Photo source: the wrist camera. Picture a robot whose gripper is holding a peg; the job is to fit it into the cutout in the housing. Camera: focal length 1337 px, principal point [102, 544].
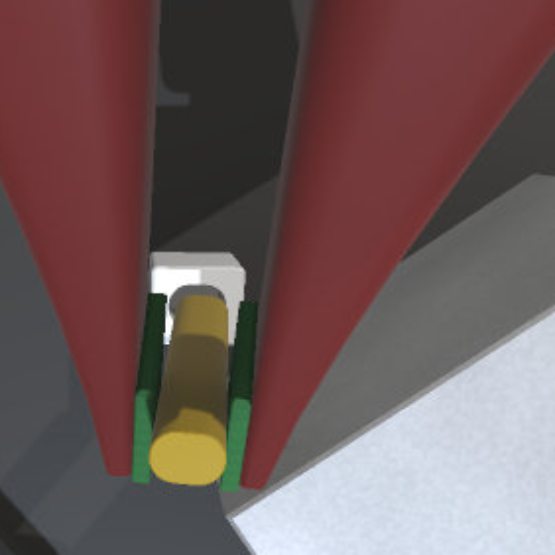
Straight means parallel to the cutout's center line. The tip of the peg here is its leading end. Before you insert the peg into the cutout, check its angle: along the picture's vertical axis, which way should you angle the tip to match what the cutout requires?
Down
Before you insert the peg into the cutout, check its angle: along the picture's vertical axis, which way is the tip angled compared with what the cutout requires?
Up
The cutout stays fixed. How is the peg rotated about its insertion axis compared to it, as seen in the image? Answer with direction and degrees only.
clockwise 4 degrees
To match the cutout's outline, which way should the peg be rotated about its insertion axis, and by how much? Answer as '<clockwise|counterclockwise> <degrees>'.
counterclockwise 4
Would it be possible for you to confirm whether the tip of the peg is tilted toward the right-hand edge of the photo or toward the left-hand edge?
It is tilted toward the right-hand edge.
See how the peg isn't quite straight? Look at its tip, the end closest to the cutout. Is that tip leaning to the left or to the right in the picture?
Right
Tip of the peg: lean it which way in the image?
Left
